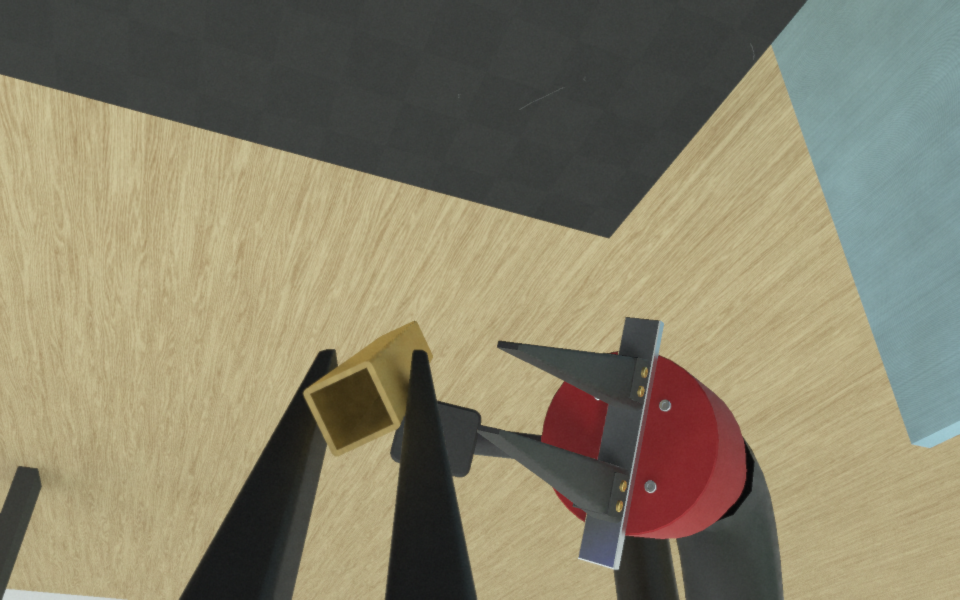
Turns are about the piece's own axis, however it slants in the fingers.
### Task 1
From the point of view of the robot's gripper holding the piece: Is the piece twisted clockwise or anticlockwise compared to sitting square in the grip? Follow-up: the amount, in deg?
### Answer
25.4° anticlockwise
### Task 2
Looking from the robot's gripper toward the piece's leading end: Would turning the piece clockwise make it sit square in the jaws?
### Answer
Yes
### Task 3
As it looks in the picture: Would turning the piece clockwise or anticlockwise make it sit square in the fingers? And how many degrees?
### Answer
25.4° clockwise
